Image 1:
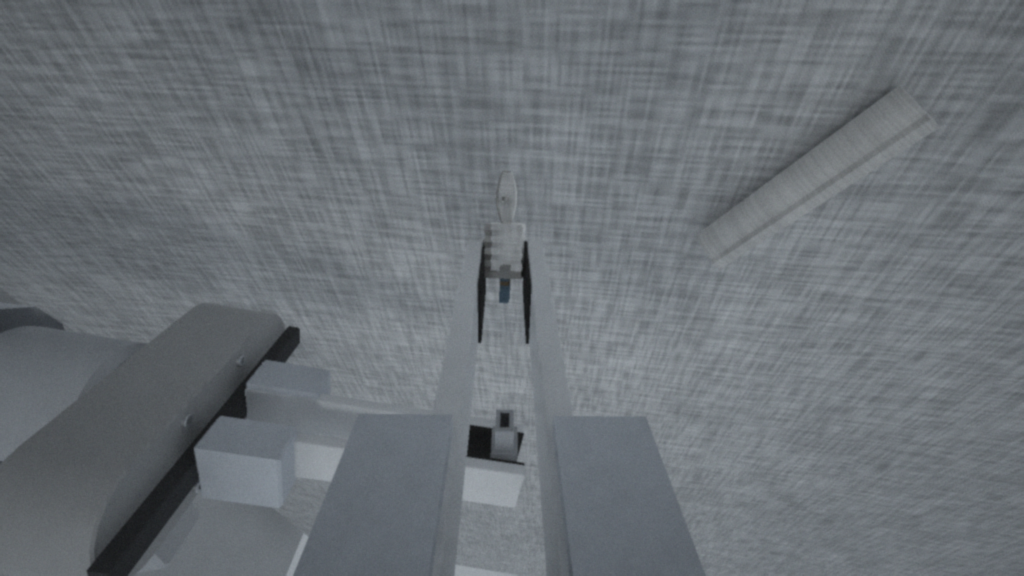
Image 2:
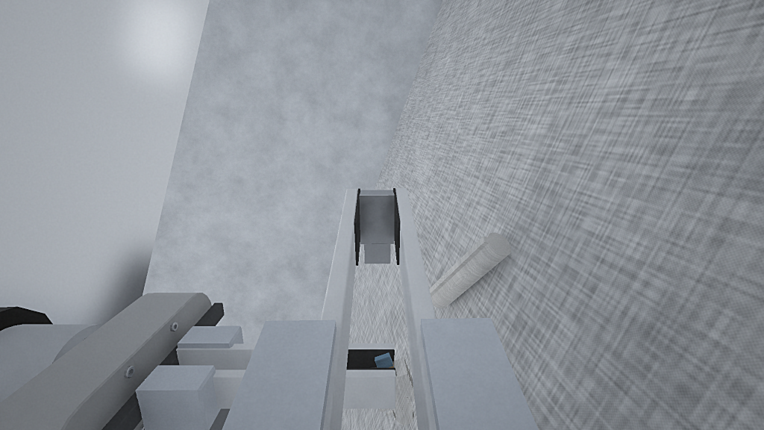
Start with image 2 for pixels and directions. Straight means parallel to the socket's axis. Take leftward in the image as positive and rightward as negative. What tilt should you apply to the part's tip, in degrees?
-18°
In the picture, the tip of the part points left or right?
left
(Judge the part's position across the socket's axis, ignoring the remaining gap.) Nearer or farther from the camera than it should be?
nearer
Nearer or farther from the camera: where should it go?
farther
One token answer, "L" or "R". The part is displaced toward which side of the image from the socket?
R
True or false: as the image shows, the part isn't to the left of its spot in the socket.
True
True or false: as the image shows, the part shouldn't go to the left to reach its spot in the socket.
False
